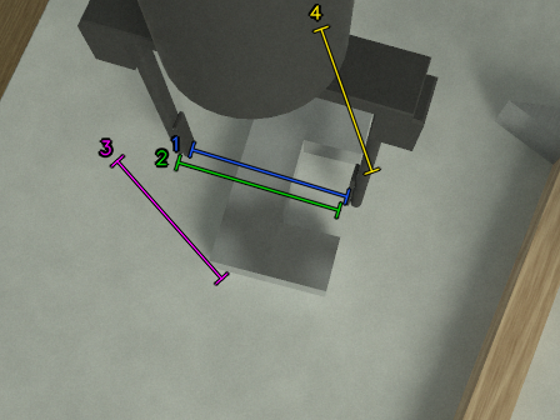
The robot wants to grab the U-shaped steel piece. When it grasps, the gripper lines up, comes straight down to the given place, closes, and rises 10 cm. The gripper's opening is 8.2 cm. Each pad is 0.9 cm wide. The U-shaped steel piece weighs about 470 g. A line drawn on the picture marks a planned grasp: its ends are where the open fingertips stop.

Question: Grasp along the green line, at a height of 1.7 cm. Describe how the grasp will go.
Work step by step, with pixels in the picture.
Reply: Open fingertips: (178, 162) and (338, 210)
Way in: clear.
Between the pads: nothing. They close 0.4 cm short of it.
Answer: The fingers miss it, and close on air.
